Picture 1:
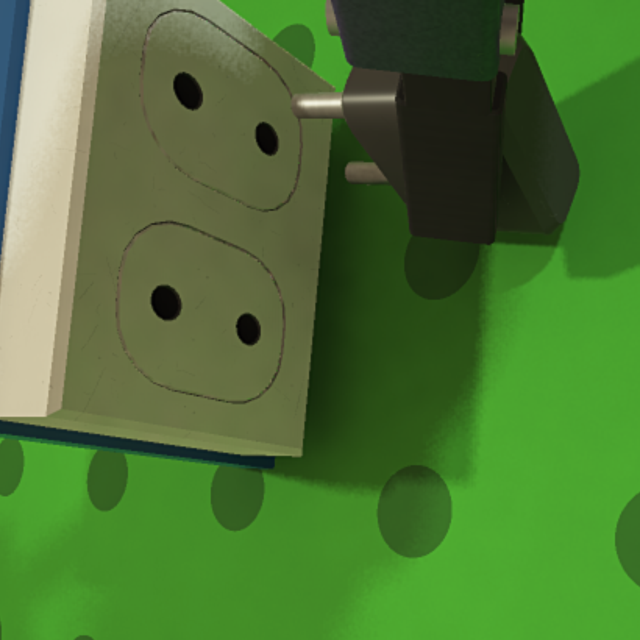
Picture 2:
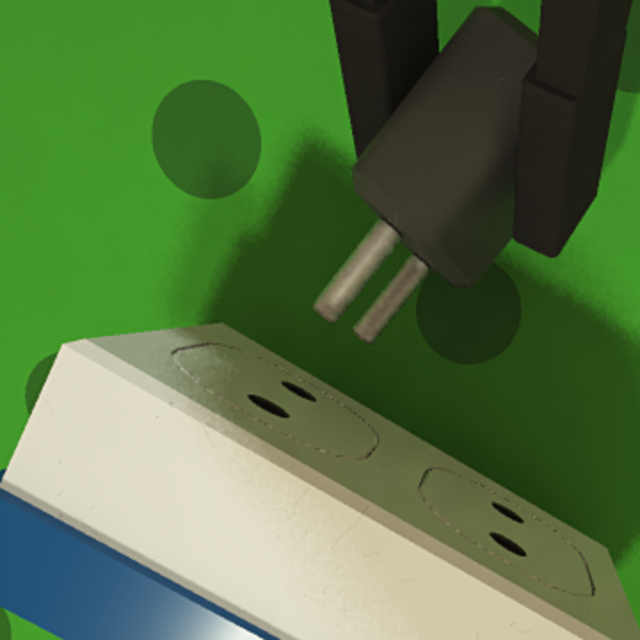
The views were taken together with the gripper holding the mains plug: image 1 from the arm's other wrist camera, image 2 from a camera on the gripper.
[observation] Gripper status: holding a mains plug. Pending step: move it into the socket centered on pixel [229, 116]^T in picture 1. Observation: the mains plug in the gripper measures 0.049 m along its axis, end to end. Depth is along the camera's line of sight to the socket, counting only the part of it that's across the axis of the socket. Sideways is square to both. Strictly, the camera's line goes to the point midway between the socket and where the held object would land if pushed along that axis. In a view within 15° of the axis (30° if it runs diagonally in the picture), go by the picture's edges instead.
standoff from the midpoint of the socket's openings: 11.9 mm
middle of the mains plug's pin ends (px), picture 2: (342, 327)
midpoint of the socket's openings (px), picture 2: (284, 398)
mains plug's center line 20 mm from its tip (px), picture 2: (420, 229)
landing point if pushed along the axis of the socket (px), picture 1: (282, 152)
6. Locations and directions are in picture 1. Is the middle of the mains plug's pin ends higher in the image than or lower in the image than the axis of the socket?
lower
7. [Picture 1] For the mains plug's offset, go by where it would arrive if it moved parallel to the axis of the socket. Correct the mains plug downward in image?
No
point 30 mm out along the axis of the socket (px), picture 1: (347, 79)
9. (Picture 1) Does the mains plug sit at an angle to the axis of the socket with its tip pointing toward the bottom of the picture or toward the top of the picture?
up
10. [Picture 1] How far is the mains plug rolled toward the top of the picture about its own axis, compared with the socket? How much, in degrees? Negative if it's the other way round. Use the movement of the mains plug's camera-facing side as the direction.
15
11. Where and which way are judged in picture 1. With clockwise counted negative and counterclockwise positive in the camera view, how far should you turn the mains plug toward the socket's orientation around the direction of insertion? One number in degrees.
+15°
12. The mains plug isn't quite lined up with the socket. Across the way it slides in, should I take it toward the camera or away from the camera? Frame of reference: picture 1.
toward
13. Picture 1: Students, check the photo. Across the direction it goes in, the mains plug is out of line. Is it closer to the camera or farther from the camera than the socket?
Farther
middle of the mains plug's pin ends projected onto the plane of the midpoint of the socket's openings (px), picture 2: (309, 391)
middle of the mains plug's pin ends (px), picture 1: (325, 141)
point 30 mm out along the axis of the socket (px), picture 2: (380, 216)
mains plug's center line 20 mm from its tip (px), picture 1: (407, 141)
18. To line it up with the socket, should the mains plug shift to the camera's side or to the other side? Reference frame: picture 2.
the camera's side
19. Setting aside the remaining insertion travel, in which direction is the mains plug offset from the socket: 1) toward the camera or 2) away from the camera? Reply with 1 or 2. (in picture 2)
2
